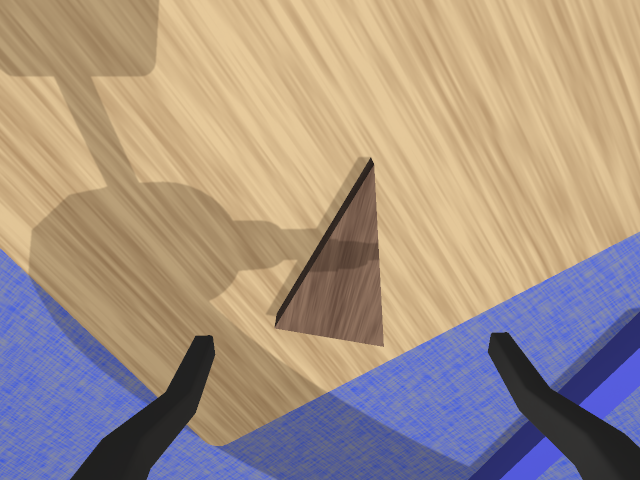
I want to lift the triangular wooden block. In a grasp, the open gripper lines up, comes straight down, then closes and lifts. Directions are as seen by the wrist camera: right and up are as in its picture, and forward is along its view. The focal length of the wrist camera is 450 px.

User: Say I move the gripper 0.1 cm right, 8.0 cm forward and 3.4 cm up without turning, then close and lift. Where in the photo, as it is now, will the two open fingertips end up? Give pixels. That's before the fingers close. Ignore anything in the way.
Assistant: [250, 247] and [434, 245]

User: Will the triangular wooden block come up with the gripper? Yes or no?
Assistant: Yes
